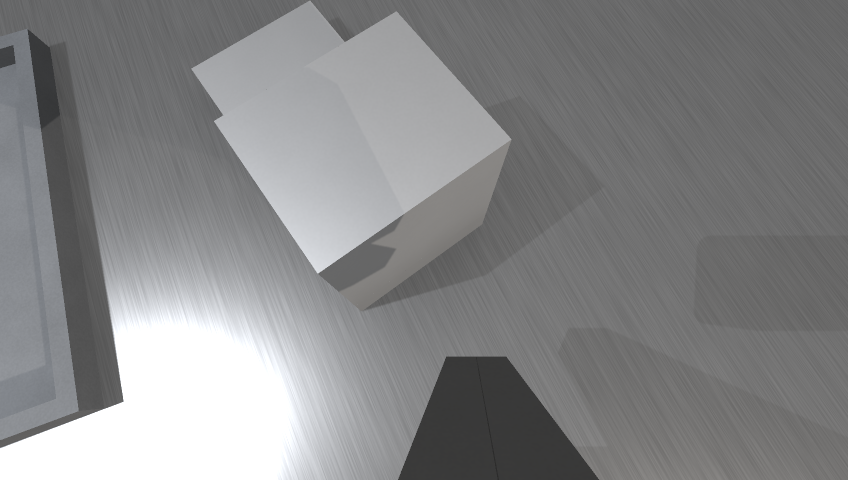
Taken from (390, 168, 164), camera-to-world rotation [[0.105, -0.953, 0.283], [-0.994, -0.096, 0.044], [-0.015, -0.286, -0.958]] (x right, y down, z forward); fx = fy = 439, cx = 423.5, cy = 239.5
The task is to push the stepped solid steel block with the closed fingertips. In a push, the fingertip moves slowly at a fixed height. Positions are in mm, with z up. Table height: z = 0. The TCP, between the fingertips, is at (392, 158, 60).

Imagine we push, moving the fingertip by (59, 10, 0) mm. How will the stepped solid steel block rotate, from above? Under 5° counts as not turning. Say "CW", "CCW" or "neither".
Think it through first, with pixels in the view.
The push goes from (474, 370) to (453, 137).
In the view, it goes mostly up.
The center of mass is at (355, 160). Projected to the push's height, it's at (335, 105).
The push's line passes right of the center of mass.
Pushing up, right of the center of mass, turns it counterclockwise.
Answer: CCW

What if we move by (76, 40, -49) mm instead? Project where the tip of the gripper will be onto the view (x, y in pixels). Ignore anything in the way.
(374, 153)

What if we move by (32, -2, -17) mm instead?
(483, 254)
